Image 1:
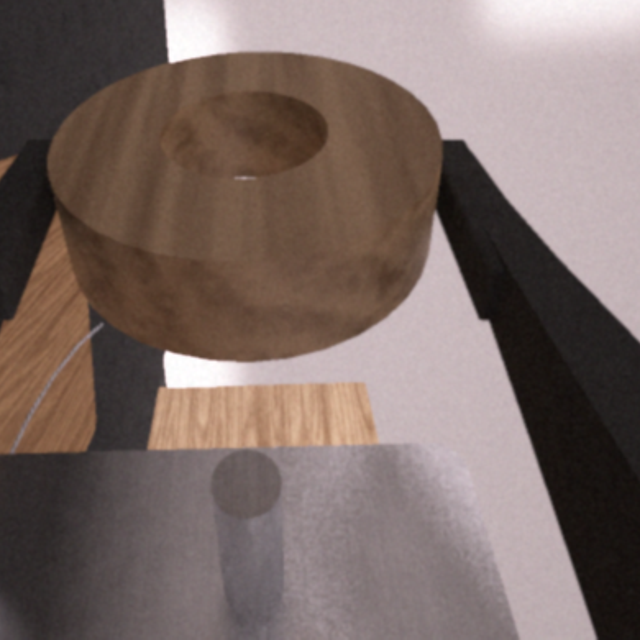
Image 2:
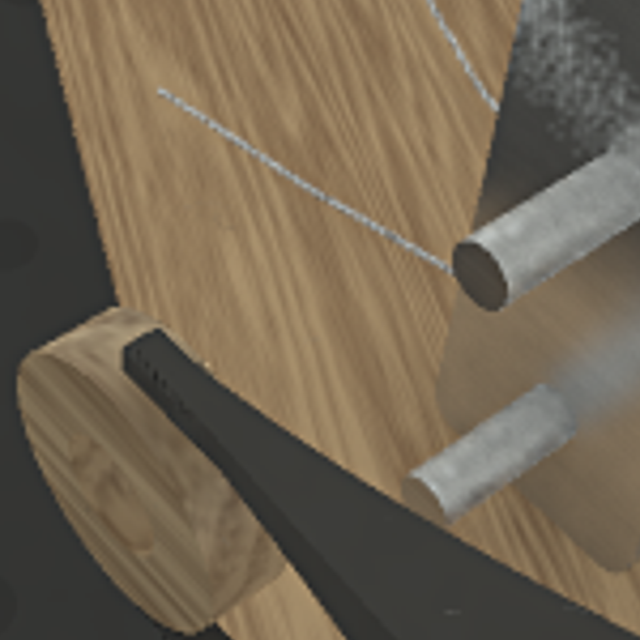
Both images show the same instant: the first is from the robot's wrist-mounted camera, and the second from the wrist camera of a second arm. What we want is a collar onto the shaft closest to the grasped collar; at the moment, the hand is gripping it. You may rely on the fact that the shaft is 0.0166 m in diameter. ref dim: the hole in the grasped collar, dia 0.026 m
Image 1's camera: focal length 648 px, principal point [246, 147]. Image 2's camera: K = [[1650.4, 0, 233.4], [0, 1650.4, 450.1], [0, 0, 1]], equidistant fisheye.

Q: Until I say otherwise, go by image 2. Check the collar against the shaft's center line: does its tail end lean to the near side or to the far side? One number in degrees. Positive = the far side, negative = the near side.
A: 0
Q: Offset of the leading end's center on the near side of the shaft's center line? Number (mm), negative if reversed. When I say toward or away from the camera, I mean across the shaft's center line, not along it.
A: 3
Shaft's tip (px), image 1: [246, 482]
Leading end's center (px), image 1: [248, 221]
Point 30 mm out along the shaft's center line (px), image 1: [240, 401]
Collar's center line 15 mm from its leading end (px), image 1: [244, 146]
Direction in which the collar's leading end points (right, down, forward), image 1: [0.05, 0.84, 0.53]
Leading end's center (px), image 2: [187, 447]
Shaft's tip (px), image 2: [479, 275]
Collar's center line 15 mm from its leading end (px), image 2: [123, 487]
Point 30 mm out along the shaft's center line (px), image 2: [374, 341]
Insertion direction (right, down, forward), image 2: [0.77, -0.49, 0.40]
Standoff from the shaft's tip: 78 mm
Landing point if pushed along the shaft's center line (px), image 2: [481, 263]
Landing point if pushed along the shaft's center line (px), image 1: [262, 481]
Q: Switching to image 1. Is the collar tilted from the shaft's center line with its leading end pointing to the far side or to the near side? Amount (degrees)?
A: 0°
